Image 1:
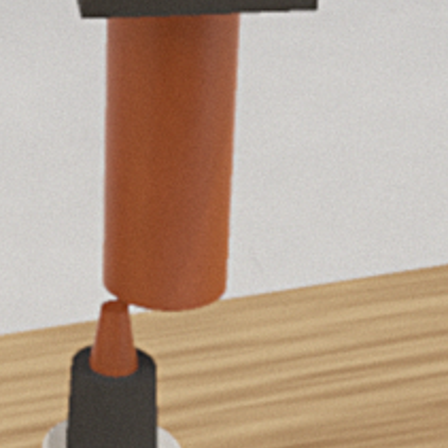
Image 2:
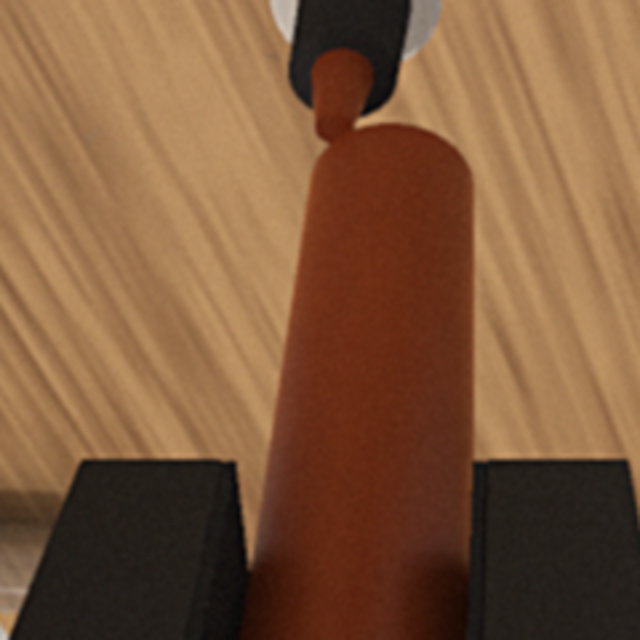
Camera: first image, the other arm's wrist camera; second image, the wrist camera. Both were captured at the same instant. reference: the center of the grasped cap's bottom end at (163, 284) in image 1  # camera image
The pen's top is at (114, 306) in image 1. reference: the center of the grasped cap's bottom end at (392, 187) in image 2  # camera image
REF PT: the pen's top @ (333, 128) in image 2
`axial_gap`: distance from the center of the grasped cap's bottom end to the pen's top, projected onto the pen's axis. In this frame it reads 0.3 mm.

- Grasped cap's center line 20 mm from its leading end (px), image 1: (169, 120)

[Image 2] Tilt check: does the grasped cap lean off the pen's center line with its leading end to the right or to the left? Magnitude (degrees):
Left, 1°
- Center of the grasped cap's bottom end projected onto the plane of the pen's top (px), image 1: (163, 286)

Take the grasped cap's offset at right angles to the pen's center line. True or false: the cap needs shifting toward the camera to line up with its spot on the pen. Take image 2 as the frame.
True

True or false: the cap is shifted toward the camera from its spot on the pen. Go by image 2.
False
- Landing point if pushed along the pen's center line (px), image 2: (392, 185)
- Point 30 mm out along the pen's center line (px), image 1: (120, 54)
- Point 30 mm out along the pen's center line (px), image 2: (284, 416)
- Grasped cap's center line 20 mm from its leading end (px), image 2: (378, 368)

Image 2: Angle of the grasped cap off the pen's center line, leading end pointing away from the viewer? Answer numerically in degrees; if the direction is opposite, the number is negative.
0
